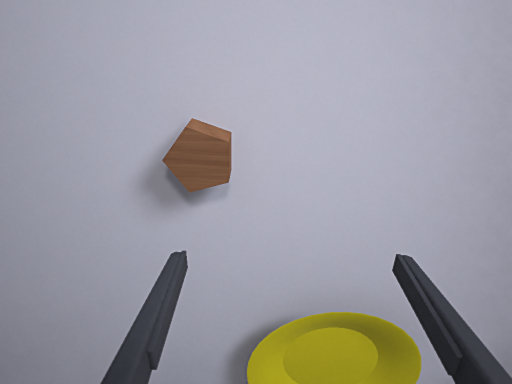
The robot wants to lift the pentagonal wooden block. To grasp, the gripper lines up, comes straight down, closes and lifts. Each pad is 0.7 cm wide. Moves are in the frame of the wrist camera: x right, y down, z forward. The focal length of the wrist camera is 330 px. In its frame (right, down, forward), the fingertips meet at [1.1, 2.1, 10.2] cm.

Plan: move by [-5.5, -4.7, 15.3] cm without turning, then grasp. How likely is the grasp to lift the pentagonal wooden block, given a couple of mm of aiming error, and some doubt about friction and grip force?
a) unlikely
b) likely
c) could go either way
b

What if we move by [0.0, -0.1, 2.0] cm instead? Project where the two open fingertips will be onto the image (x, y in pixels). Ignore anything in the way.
[198, 245] and [370, 247]

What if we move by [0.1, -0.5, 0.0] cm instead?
[189, 241] and [396, 244]

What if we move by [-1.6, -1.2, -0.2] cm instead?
[132, 221] and [342, 224]

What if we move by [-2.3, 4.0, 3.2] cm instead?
[147, 341] and [304, 344]

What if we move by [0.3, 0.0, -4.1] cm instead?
[158, 304] and [505, 309]

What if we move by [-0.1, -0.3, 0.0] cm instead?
[183, 249] and [390, 252]

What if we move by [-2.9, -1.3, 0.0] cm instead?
[93, 216] and [298, 219]
